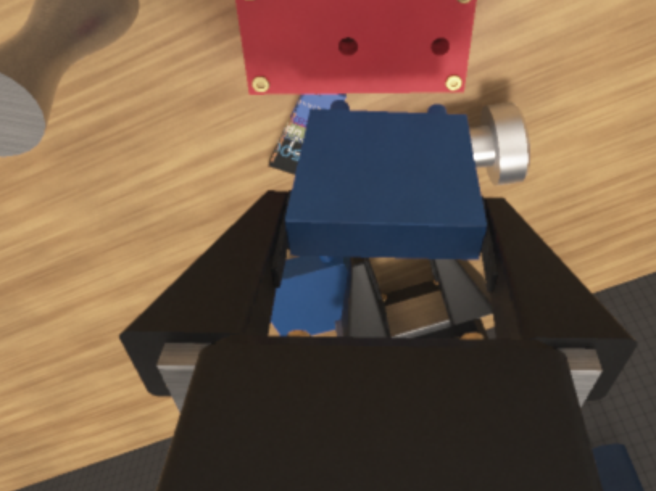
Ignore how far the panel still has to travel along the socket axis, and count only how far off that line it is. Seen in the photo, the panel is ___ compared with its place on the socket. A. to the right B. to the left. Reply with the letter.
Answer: B
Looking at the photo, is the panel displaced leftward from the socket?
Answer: Yes
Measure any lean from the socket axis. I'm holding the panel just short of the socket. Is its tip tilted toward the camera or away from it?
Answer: Toward the camera.
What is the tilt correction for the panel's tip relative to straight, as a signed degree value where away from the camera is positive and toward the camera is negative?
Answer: +2°
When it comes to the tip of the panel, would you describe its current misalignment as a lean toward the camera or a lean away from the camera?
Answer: Toward
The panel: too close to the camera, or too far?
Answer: Too far
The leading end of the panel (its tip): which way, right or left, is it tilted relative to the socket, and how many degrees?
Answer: Right, 6°
